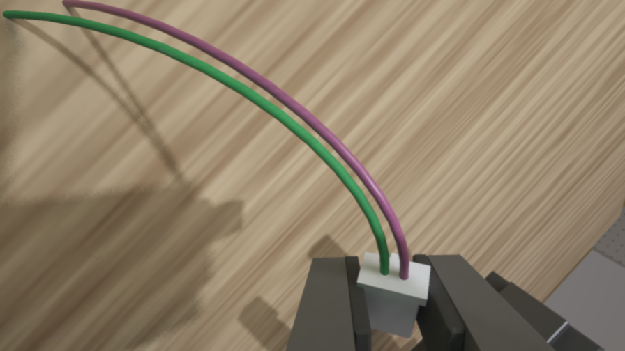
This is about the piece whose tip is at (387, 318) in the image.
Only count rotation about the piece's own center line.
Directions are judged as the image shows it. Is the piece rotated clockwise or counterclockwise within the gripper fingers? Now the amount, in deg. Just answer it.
Clockwise, 18 degrees
